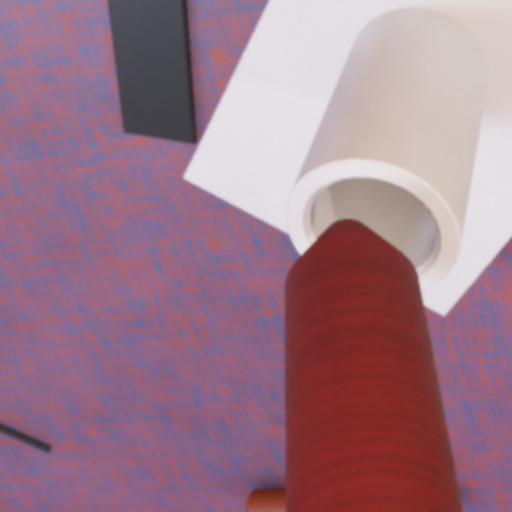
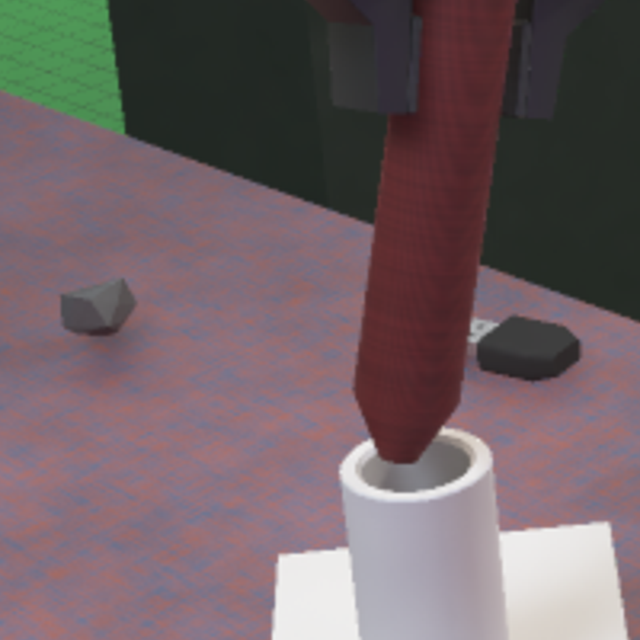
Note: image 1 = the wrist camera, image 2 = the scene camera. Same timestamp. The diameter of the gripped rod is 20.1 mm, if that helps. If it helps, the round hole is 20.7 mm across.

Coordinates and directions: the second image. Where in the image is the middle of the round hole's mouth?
(415, 462)

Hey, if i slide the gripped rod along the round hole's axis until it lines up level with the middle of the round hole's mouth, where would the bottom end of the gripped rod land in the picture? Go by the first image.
(349, 228)

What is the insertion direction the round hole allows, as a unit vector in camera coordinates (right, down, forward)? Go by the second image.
[0.07, 0.94, 0.34]

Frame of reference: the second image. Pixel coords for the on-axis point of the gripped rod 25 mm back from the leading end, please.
(415, 329)

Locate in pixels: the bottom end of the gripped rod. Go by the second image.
(398, 457)

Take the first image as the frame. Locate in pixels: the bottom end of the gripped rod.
(347, 237)

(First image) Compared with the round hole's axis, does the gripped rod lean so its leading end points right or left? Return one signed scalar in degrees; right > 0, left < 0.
-15

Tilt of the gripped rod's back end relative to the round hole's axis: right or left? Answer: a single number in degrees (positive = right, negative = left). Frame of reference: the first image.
15

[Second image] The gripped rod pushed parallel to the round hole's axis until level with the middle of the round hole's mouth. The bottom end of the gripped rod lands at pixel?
(399, 467)

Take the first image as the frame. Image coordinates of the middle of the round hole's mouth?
(370, 232)

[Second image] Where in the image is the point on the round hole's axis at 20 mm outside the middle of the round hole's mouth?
(405, 366)

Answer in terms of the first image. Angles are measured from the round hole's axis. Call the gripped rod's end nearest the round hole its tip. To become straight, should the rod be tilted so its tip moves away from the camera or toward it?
It should be tilted so its tip moves toward the camera.

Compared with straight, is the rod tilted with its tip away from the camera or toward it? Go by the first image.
It's tilted with its tip away from the camera.

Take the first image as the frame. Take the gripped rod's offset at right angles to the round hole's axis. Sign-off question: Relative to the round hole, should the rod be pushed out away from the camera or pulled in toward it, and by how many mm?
In toward the camera, 1 mm

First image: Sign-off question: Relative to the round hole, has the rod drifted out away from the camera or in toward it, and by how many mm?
Out away from the camera, 1 mm

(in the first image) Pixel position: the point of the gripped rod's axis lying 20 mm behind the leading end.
(355, 329)

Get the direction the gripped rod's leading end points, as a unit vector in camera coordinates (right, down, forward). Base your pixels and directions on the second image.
[-0.14, 0.98, 0.17]
